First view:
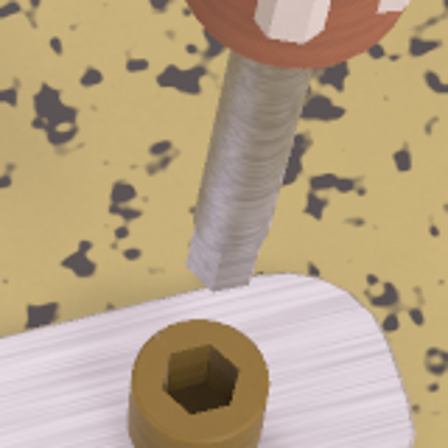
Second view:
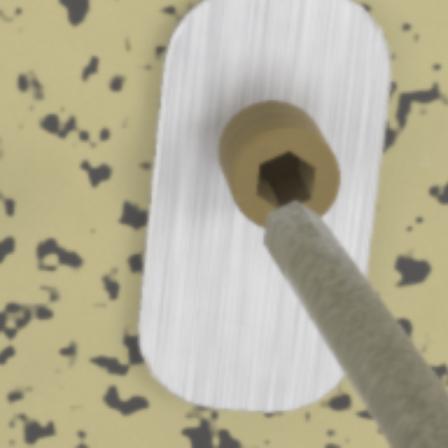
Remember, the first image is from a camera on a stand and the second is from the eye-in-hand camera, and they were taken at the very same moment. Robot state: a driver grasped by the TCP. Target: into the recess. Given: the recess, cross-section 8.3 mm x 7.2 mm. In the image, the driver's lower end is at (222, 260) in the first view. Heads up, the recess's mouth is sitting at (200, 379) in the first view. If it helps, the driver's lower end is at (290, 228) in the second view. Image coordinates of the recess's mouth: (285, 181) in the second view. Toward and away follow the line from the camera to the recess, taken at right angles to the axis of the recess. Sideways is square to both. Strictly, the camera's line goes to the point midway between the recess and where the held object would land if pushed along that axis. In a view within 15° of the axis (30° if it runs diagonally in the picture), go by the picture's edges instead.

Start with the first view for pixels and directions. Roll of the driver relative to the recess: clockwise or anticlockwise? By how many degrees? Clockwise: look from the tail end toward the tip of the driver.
clockwise, 2 deg
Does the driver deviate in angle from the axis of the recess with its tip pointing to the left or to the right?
left
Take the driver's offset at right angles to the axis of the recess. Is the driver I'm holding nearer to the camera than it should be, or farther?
It's farther than it should be.
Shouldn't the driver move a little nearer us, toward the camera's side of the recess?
Yes
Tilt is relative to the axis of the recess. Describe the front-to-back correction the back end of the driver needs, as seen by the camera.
Leaning away from the camera
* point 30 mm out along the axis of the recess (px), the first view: (220, 238)
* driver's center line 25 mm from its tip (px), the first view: (248, 154)
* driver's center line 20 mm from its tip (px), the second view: (347, 311)
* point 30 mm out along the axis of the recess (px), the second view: (340, 292)
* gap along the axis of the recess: 18 mm
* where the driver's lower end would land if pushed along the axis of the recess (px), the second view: (261, 164)
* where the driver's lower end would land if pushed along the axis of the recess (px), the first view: (209, 346)
